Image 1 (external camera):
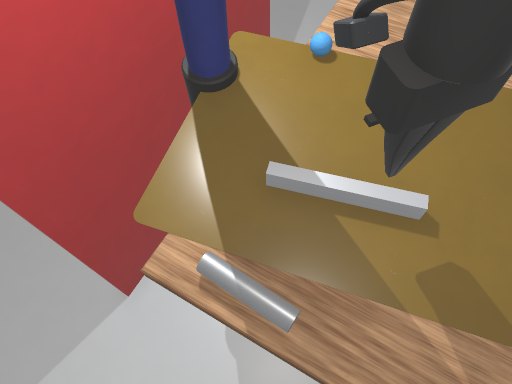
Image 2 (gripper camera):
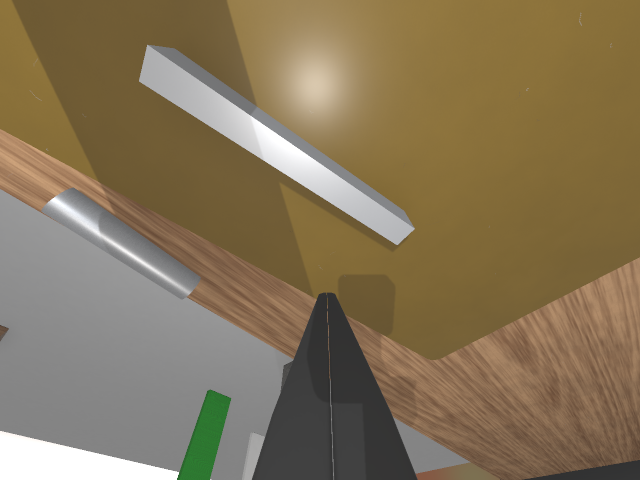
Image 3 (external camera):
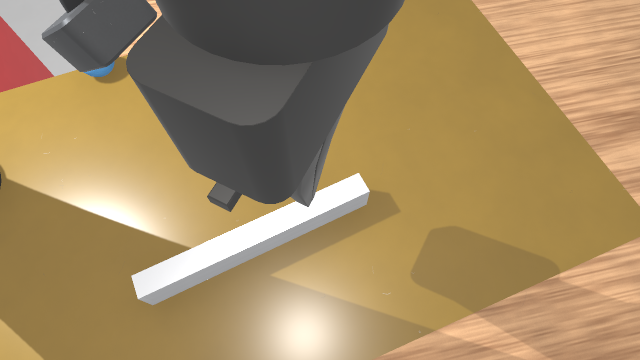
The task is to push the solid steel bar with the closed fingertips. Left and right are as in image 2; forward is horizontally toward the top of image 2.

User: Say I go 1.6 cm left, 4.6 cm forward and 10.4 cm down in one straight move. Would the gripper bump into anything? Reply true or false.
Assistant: true
